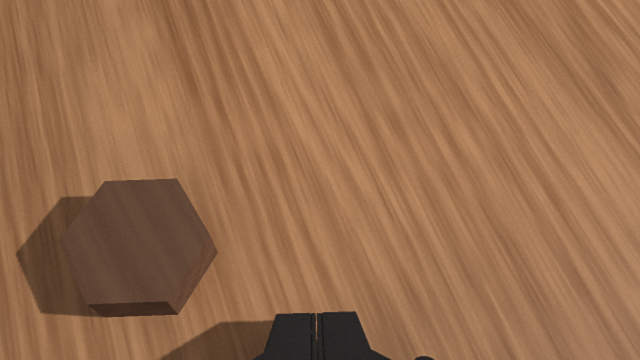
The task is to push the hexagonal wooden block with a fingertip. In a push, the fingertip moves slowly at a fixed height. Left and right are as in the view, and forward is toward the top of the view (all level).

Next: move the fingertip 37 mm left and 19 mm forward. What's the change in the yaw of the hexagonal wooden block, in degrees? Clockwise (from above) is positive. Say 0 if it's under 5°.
0

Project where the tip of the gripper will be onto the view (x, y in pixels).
(176, 264)

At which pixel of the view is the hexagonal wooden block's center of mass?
(141, 247)
